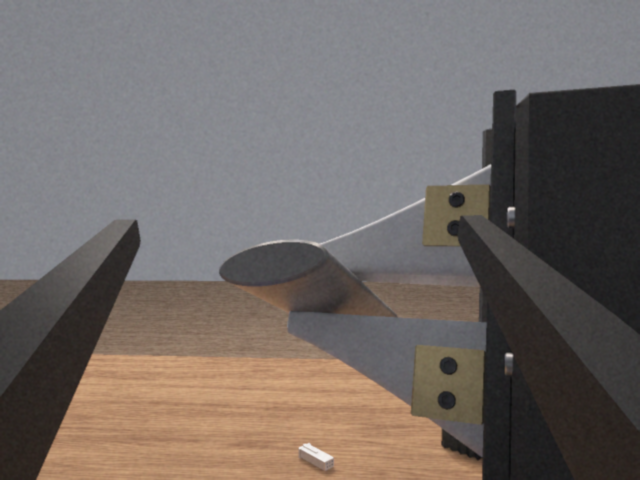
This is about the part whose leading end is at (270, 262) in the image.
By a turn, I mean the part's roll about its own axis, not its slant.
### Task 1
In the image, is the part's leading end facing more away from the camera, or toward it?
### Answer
toward
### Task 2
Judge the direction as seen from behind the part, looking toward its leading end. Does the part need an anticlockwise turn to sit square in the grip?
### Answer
yes
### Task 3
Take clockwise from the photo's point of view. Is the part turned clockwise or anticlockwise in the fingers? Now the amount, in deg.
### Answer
10 degrees anticlockwise
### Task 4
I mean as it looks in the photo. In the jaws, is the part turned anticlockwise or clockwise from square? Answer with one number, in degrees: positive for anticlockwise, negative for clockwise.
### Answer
10
